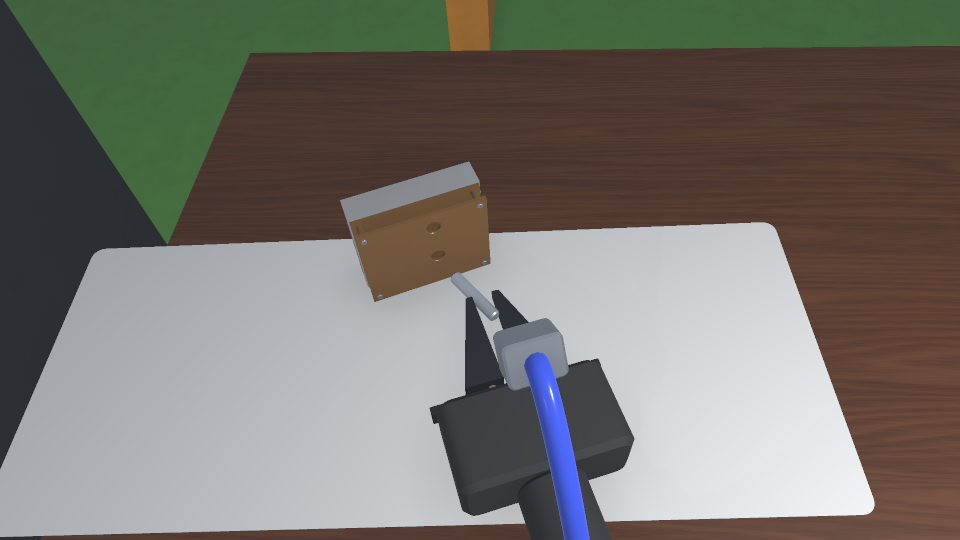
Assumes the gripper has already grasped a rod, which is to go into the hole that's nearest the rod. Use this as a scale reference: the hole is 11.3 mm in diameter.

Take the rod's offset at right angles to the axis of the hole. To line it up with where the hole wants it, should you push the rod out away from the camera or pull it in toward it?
Pull in
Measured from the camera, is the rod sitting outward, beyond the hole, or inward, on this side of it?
Outward
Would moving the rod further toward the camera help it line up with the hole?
Yes
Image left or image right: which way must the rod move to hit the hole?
Image left
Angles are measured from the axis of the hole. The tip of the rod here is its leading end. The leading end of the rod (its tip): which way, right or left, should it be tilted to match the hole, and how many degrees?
Right, 18°
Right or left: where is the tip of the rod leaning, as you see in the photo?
left
